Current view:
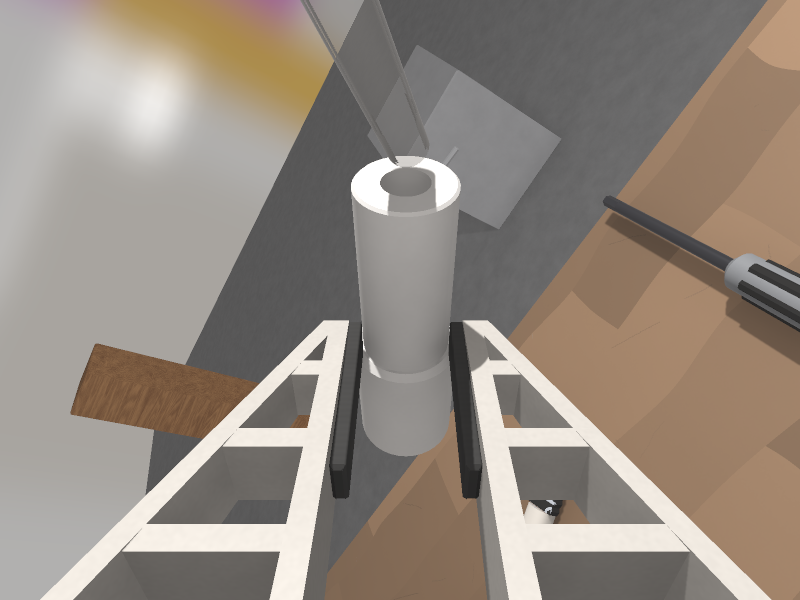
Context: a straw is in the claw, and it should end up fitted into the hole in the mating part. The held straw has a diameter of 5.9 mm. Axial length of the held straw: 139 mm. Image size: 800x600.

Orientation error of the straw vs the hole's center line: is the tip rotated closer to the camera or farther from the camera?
Farther
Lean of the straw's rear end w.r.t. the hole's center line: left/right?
Left
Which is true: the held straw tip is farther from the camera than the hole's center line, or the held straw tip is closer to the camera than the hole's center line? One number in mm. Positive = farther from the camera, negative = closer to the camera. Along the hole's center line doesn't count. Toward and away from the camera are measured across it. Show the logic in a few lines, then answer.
Tip at [407, 146], hole at [405, 182]
Gap along the axis ≈ 3.3 mm
Pushed straight in, it lands at [407, 168]
Its miss has a component of 13.5 px farther from the camera
Scale that way ≈ 3.96 px/mm
Offset = 13.5 / 3.96 = 3.4 mm
Final answer: 3.4
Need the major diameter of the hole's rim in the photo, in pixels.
51 px
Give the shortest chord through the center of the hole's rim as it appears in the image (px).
28 px
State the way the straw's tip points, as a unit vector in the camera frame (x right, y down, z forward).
[0.20, 0.15, 0.97]
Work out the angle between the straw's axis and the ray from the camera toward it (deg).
27°
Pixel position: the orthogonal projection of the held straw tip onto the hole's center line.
[405, 159]
